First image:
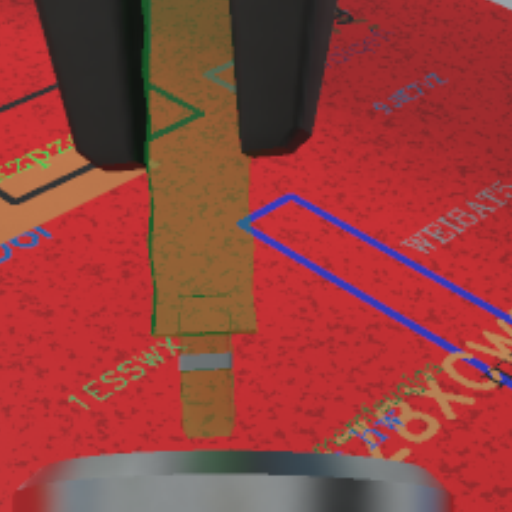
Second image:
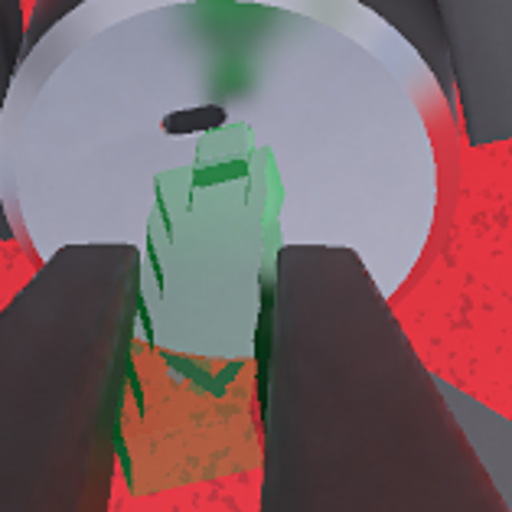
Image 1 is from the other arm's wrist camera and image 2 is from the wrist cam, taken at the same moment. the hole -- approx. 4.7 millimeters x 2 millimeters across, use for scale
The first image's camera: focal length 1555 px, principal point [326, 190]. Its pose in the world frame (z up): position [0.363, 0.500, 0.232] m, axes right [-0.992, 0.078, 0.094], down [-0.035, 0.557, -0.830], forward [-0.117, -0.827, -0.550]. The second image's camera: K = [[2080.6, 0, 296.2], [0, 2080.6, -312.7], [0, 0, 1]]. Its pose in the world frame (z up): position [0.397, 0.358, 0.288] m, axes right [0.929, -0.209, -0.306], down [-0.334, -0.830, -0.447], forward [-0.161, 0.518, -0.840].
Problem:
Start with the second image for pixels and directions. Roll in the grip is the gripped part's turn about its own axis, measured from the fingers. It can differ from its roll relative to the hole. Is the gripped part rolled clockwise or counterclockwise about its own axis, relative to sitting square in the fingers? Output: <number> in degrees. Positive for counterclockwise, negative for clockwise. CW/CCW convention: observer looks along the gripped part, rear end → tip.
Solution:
15
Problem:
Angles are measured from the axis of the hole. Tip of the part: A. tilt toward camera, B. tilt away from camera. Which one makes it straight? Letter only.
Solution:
A
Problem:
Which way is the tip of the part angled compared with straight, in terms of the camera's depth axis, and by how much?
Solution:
Away from the camera, 8°
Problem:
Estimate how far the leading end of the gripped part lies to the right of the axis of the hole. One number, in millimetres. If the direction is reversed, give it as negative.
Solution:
2.4
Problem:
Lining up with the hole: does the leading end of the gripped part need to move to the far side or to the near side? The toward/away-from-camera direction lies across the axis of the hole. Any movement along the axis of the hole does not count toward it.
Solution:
far side
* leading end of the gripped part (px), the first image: [209, 437]
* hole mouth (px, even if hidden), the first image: [241, 466]
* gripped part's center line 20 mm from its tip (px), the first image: [199, 183]
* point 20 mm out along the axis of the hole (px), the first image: [245, 216]
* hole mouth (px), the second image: [194, 122]
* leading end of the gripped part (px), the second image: [225, 132]
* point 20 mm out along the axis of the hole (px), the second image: [169, 291]
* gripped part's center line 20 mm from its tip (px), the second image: [210, 271]
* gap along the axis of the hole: 2.3 mm
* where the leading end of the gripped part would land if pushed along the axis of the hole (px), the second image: [227, 116]
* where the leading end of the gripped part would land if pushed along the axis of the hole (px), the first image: [208, 466]
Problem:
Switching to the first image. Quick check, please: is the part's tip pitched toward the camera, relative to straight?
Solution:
No
